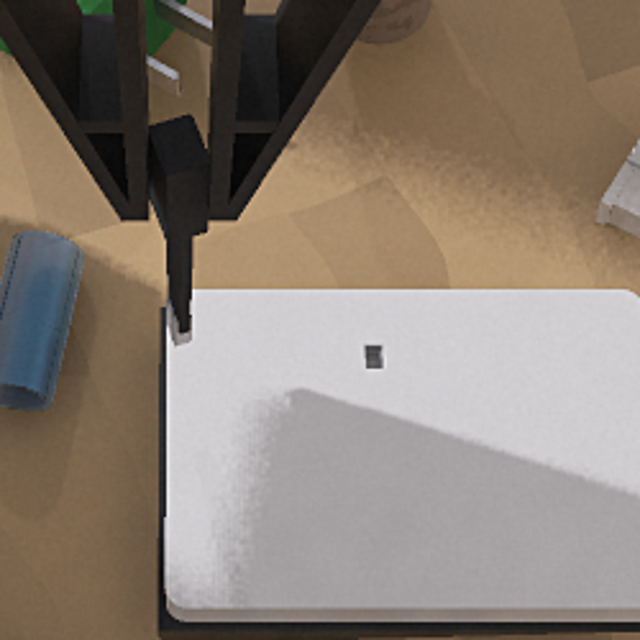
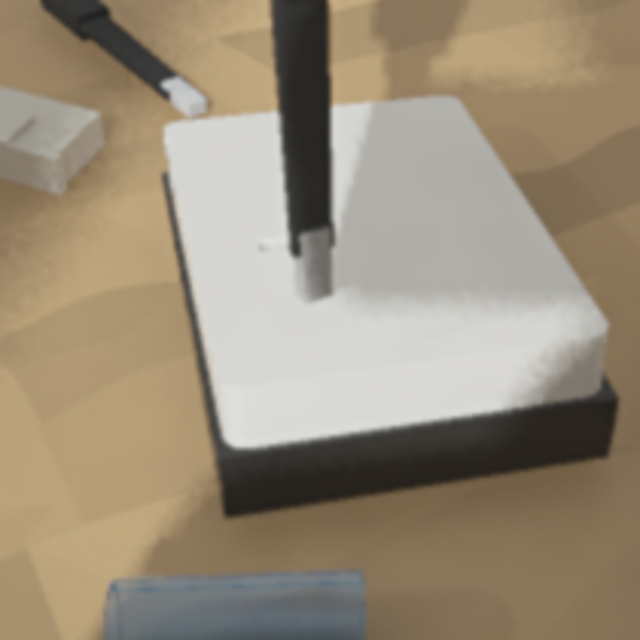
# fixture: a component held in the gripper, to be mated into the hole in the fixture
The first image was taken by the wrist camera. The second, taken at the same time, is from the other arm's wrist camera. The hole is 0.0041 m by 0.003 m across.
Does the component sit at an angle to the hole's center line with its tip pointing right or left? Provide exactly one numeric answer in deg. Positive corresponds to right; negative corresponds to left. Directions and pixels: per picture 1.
0
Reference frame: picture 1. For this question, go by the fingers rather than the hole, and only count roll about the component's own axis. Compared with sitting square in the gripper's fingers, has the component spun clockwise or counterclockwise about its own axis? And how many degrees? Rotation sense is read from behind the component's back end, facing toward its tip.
Hard to tell from this view: probably between 3° clockwise and 25° counterclockwise. A closer look or another angle would help.
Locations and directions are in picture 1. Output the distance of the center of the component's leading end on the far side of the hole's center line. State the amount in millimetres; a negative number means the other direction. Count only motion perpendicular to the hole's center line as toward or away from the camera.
-6.8
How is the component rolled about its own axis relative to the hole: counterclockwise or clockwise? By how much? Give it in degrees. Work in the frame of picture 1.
Can't tell exactly from this view: somewhere between 1° counterclockwise and 29° counterclockwise. A closer look or another angle would help.
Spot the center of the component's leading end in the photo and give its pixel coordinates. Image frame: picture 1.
[179, 334]
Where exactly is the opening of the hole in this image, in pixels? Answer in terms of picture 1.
[374, 356]
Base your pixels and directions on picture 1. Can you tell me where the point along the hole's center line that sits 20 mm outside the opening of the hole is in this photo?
[392, 303]
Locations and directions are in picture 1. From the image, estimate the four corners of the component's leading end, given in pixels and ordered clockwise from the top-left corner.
[166, 325], [183, 320], [191, 342], [174, 347]
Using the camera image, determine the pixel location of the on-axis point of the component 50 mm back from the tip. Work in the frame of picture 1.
[179, 165]
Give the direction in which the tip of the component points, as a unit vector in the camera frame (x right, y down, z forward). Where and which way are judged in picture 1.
[0.00, 0.45, 0.89]
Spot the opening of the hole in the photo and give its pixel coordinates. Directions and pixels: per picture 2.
[272, 244]
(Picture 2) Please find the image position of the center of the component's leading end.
[314, 295]
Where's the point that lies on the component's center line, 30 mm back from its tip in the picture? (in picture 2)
[302, 57]
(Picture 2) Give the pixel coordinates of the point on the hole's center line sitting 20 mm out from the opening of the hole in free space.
[263, 115]
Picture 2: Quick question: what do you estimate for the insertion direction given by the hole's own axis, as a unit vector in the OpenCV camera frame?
[-0.01, 0.79, 0.62]
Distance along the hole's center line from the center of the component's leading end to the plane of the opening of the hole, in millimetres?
10.6 mm
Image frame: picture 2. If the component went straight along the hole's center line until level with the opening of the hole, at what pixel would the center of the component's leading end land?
[317, 366]
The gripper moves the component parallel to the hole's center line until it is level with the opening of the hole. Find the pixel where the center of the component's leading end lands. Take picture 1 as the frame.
[179, 360]
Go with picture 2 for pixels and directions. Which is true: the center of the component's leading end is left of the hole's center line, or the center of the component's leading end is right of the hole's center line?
right
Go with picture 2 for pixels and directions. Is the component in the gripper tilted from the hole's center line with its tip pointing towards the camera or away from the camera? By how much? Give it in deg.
0°
